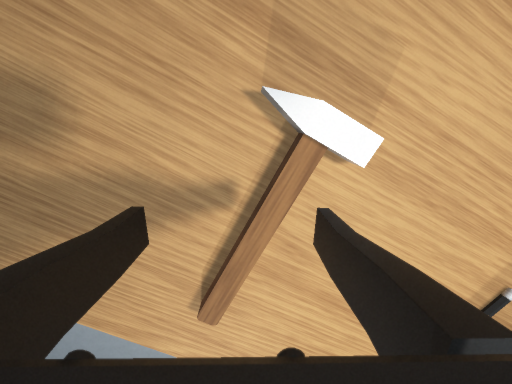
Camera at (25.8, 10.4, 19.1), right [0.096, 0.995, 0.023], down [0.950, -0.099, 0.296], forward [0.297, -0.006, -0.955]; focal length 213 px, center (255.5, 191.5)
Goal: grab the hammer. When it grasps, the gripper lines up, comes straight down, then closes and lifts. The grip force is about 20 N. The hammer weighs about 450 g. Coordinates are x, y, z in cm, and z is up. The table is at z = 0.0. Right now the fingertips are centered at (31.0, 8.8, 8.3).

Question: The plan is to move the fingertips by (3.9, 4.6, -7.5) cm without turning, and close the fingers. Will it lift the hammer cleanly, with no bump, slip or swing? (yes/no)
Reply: no
